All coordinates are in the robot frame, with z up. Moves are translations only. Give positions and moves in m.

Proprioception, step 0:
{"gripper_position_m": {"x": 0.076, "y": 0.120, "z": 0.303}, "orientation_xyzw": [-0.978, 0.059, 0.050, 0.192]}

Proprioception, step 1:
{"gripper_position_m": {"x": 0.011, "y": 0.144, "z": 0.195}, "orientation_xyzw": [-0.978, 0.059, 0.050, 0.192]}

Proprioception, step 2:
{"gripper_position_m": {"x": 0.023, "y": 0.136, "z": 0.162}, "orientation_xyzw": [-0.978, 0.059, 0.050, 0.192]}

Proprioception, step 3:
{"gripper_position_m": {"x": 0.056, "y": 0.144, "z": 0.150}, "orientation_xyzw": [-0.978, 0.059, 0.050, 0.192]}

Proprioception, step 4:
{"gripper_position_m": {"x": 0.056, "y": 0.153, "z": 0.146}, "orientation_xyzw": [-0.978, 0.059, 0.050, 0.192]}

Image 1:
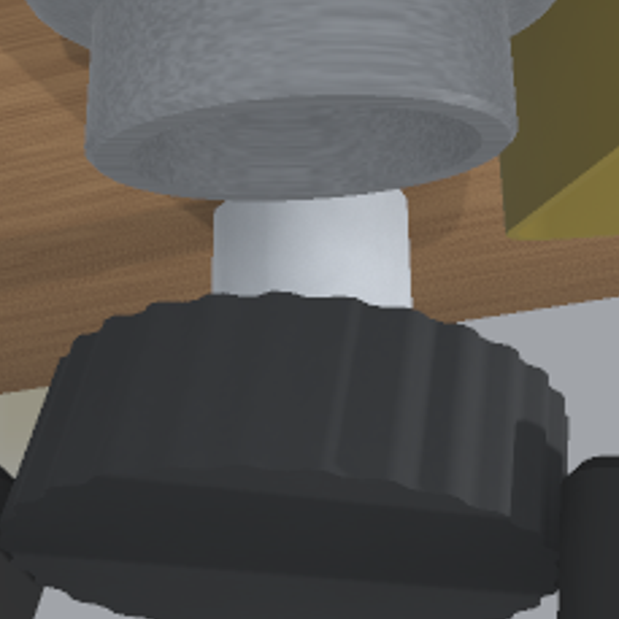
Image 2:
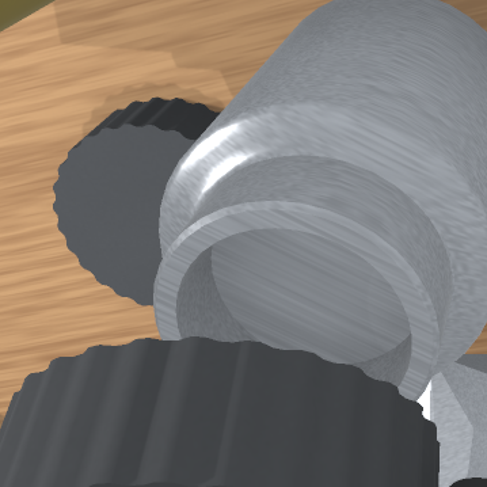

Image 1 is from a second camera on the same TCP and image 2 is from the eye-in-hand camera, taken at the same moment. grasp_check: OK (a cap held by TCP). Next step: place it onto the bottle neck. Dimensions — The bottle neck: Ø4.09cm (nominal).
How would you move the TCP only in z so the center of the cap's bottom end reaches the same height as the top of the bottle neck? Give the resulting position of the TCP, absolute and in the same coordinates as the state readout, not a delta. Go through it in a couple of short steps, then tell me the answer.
Now at {"x": 0.056, "y": 0.153, "z": 0.146}
Move by {"x": 0.000, "y": 0.000, "z": -0.024}
x: 0.056 + 0.000 = 0.056
y: 0.153 + 0.000 = 0.153
z: 0.146 - 0.024 = 0.122
Answer: {"x": 0.056, "y": 0.153, "z": 0.122}

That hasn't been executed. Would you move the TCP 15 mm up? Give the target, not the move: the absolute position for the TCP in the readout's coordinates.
{"x": 0.056, "y": 0.153, "z": 0.161}

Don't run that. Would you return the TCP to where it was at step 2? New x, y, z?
{"x": 0.023, "y": 0.136, "z": 0.162}
